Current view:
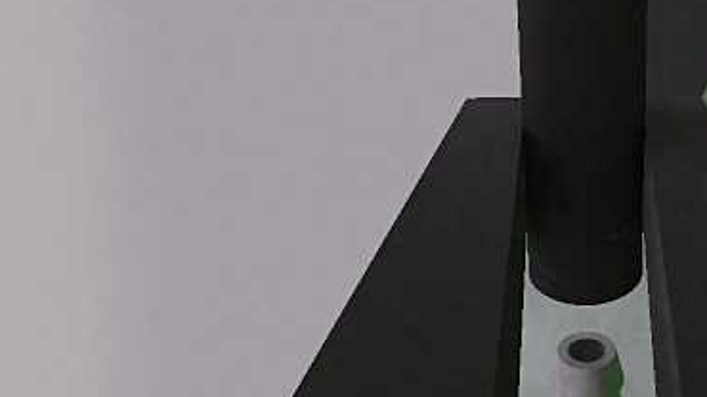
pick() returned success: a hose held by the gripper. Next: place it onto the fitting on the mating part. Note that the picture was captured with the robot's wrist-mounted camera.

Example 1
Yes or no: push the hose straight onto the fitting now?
Yes. It's lined up and straight, so push it straight on.
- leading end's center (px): [585, 272]
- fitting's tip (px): [586, 350]
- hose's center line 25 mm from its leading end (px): [582, 47]
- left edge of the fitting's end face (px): [557, 350]
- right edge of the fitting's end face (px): [616, 349]
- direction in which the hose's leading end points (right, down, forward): [0.02, 0.86, 0.51]
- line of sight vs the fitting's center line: 51 deg
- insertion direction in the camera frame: [0.02, 0.86, 0.51]
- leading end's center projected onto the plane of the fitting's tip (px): [586, 350]
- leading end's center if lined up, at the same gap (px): [585, 272]
